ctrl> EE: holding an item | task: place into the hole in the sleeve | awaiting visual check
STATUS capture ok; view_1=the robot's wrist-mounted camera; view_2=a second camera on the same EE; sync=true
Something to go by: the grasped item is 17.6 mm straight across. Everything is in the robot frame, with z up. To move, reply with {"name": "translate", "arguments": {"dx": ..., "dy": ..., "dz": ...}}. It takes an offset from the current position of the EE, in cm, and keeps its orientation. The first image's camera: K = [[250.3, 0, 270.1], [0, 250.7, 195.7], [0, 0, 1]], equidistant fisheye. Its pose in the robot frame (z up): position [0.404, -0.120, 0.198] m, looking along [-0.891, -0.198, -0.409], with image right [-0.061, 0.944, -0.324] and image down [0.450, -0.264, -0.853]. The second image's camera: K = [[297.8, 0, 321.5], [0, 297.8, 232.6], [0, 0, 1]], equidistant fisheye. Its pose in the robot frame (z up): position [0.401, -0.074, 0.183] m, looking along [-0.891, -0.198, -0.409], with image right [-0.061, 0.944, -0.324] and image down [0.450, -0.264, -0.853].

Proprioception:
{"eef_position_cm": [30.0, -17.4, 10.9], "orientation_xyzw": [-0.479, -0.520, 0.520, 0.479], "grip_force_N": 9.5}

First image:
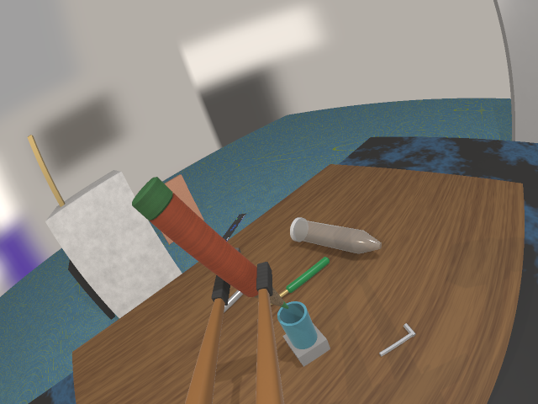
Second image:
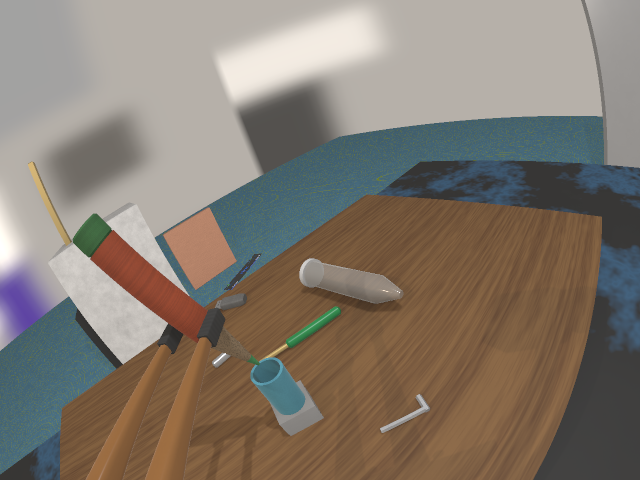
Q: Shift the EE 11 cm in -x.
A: {"name": "translate", "arguments": {"dx": -11.0, "dy": 0.0, "dz": 0.0}}
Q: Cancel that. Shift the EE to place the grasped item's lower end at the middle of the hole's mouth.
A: {"name": "translate", "arguments": {"dx": -0.1, "dy": 0.1, "dz": -0.8}}
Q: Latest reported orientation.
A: [-0.479, -0.520, 0.520, 0.479]
